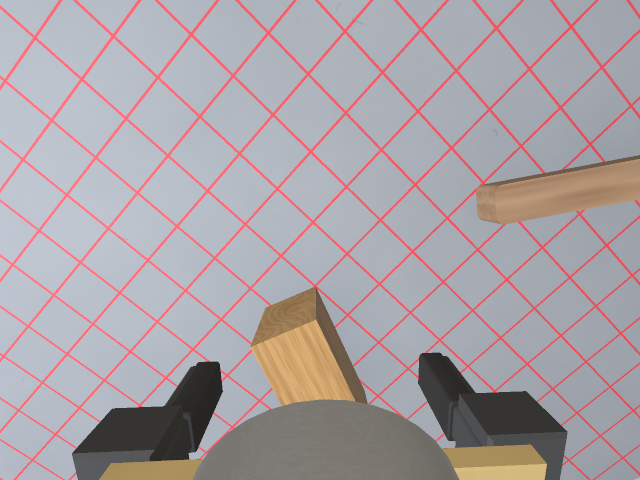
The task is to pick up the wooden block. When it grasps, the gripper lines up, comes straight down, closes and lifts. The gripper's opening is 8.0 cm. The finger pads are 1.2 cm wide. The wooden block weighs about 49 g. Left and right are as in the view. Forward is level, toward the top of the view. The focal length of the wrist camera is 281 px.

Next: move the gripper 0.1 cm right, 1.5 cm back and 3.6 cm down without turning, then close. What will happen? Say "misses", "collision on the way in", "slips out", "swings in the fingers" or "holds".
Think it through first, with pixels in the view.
Open fingertips: (245, 357) and (393, 351)
Their height above the table: 0.7 cm
Way in: clear.
The fingers overlap it by 3.1 cm from their tips.
Width at the pads: 3.6 cm
Once gripped, the pads press on it about 10° from head-on.
Weight: about 49 g
Center of mass: (317, 372), 0.2 cm horizontally from the middle of where it's gripped
The pads can hold that.
Answer: holds
